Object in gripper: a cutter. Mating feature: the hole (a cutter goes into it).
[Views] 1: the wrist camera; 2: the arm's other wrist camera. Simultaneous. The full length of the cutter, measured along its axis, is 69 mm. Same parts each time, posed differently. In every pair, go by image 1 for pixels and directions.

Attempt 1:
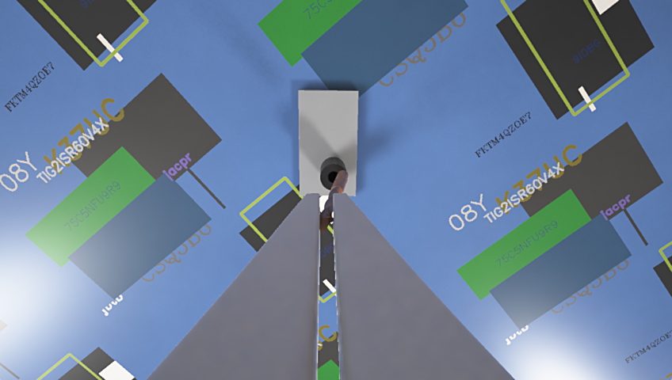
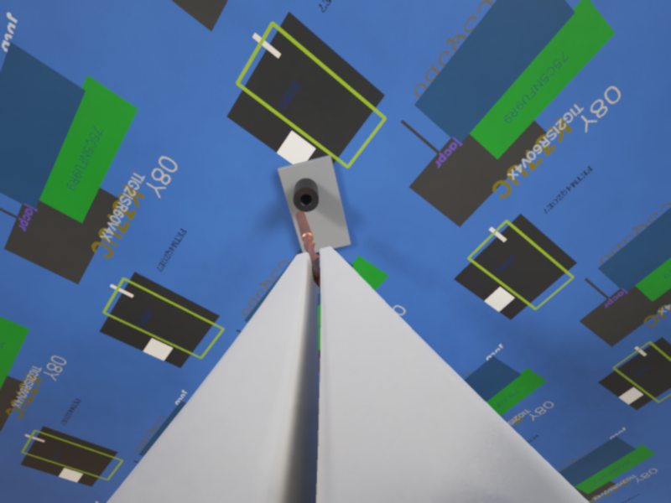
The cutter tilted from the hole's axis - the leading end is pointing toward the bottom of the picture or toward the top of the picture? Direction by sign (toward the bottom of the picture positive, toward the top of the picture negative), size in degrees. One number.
+0.2
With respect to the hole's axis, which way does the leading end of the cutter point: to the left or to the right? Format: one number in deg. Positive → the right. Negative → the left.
+7.3
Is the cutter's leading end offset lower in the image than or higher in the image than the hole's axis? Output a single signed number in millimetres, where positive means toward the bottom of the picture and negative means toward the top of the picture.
-3.7

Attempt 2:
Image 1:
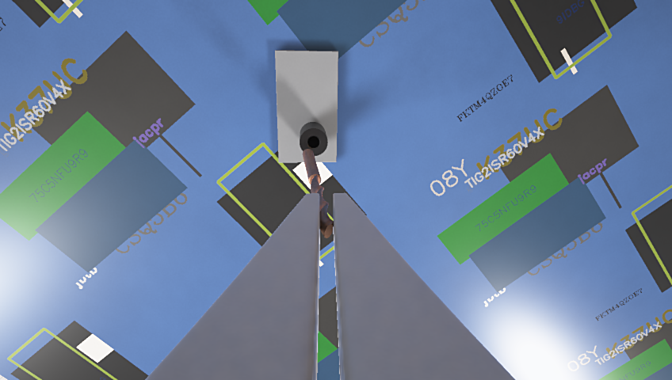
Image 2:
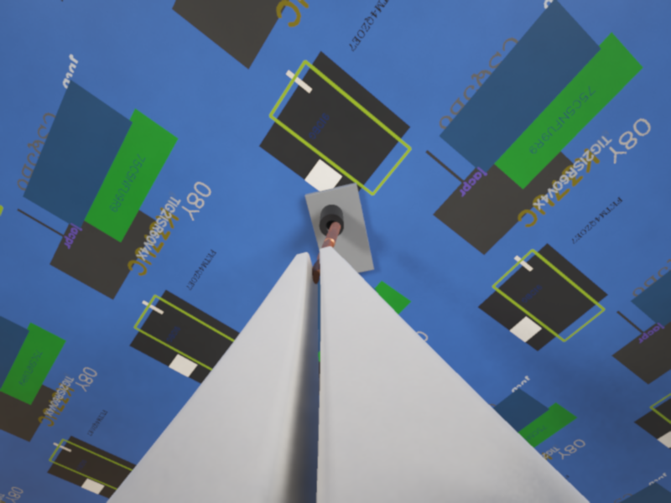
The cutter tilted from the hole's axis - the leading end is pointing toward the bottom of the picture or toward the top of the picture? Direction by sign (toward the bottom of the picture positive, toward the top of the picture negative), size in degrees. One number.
-6.4
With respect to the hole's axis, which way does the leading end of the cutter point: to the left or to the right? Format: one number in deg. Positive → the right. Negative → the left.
-4.6
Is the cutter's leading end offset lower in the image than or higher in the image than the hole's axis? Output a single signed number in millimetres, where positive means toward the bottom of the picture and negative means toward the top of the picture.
+2.9

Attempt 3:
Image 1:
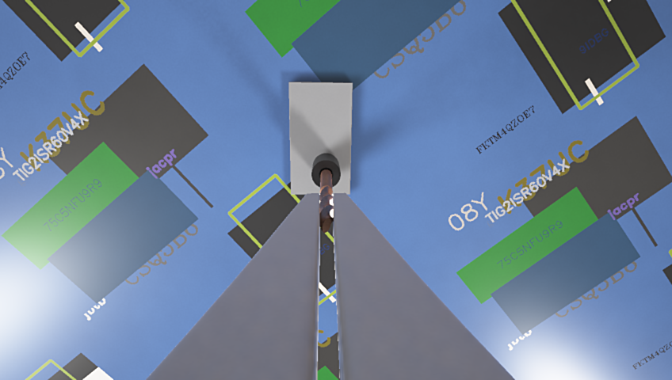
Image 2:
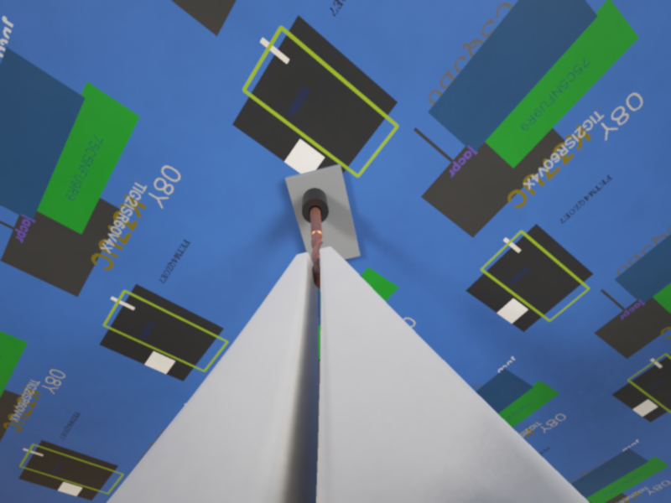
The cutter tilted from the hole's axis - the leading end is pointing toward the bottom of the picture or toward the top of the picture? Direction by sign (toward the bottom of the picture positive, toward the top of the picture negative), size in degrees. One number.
0.0
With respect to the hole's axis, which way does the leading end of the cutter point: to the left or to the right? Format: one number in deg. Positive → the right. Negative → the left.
0.0
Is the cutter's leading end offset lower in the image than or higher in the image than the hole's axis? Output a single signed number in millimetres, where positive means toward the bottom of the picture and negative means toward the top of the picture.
0.0
